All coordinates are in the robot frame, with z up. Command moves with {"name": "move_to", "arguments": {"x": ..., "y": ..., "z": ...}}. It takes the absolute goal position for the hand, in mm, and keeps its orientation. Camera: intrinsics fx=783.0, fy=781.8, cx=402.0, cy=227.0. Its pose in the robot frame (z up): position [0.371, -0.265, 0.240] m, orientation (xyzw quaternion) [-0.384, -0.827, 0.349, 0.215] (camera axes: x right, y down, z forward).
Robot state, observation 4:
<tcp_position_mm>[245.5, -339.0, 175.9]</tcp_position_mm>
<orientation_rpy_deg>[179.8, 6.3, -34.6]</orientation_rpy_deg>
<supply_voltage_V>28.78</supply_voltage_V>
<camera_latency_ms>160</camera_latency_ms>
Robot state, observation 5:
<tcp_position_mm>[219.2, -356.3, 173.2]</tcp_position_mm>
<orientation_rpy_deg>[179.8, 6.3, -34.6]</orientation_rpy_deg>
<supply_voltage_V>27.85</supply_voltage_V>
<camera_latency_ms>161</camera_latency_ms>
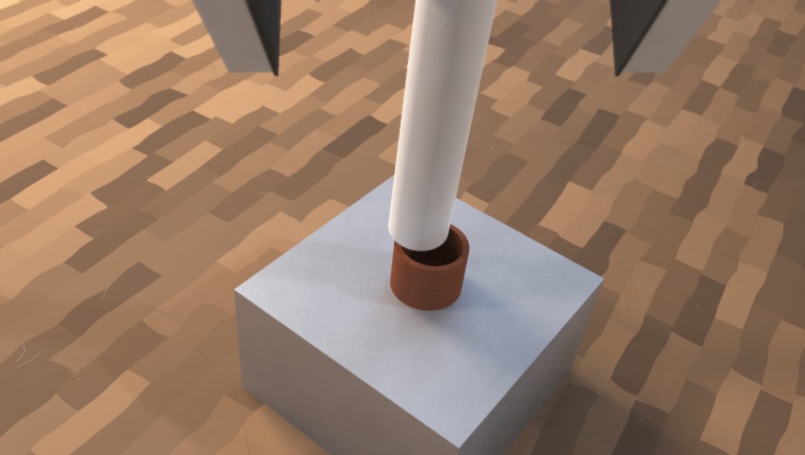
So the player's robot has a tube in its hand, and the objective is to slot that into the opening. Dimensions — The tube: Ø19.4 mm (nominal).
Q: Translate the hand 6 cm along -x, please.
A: {"name": "move_to", "arguments": {"x": 159.2, "y": -356.3, "z": 173.2}}
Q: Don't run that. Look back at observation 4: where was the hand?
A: [245.5, -339.0, 175.9]
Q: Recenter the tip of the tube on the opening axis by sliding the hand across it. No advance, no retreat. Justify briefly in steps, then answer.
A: Now at [219.2, -356.3, 173.2]
Move by [-0.5, 5.6, 0.0]
x: 219.2 - 0.5 = 218.7
y: -356.3 + 5.6 = -350.7
z: 173.2 + 0.0 = 173.2
So: {"name": "move_to", "arguments": {"x": 218.7, "y": -350.7, "z": 173.2}}
